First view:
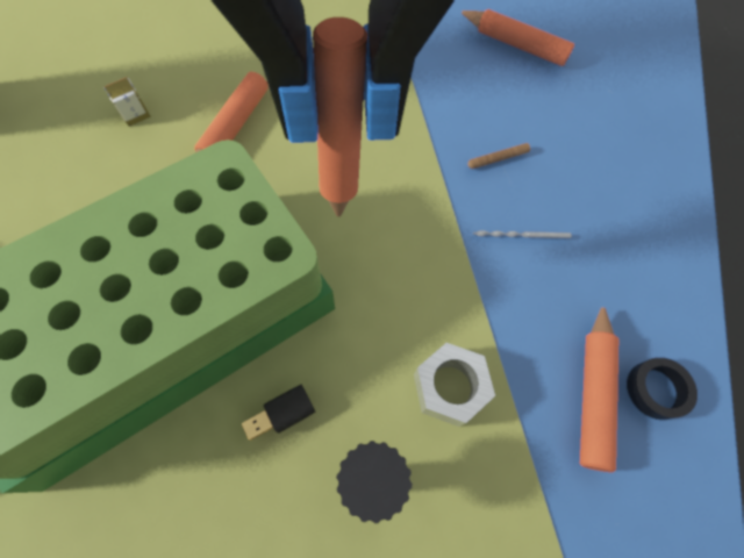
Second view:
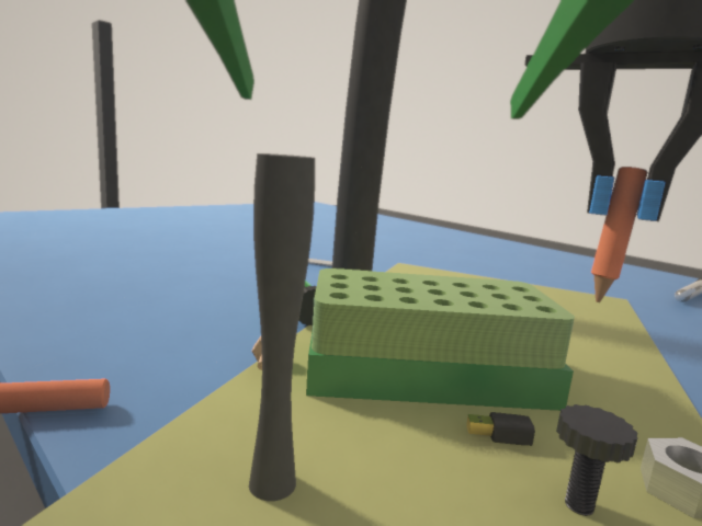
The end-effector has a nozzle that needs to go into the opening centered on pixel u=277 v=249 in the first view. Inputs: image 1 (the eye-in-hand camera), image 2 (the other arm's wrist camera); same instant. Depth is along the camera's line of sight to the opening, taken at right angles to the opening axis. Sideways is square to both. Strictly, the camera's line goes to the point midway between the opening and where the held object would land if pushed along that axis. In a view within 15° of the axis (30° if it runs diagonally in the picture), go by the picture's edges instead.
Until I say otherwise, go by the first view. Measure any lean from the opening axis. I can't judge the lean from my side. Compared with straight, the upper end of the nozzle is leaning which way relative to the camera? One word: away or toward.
away
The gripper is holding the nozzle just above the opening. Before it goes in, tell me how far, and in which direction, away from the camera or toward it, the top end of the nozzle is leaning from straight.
7.2 degrees, away from the camera
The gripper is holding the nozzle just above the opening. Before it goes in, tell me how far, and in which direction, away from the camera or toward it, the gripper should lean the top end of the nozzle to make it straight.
7.2 degrees, toward the camera
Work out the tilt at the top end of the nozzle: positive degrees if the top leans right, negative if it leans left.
+4.0°
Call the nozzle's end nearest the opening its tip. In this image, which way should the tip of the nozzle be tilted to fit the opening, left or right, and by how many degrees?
Right, 4.0 degrees
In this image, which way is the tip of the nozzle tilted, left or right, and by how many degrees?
Left, 4.0 degrees
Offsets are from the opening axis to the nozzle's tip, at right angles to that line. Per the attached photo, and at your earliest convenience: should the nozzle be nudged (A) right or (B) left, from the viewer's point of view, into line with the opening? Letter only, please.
B
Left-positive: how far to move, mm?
27.3 mm
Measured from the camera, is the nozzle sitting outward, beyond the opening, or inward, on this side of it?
Outward
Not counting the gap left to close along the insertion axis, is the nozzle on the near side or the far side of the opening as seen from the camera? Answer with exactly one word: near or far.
far
